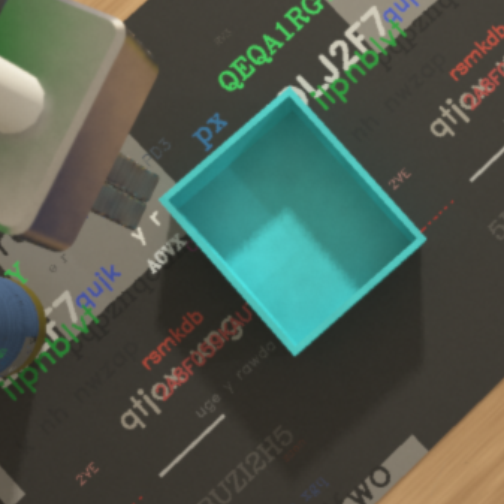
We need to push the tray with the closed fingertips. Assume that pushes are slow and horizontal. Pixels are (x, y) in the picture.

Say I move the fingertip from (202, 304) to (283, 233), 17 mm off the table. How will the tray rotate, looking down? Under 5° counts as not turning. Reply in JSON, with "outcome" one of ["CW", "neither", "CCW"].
{"outcome": "neither"}
